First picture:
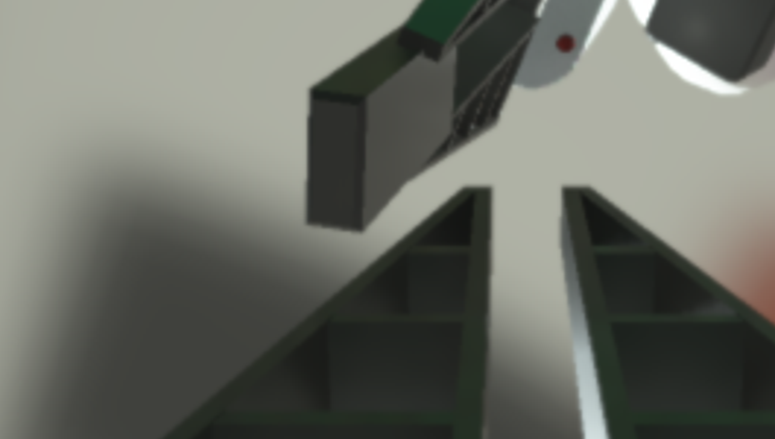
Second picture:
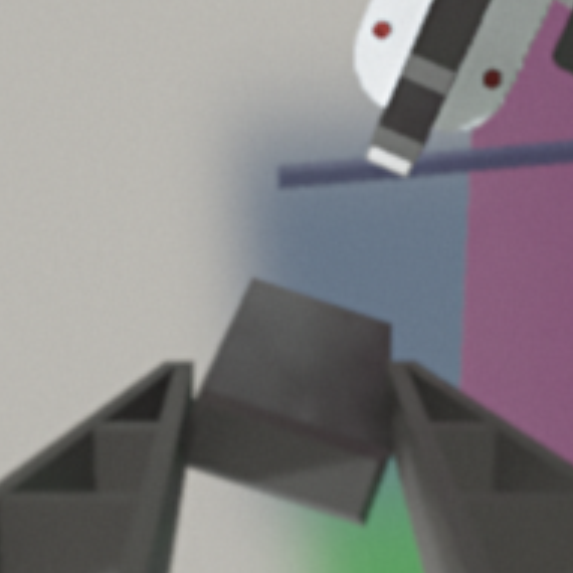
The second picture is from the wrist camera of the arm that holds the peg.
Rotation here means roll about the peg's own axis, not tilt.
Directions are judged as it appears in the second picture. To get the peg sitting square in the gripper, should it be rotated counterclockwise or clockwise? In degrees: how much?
18° counterclockwise

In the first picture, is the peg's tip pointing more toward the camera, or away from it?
Toward

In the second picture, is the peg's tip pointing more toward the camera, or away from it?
Away
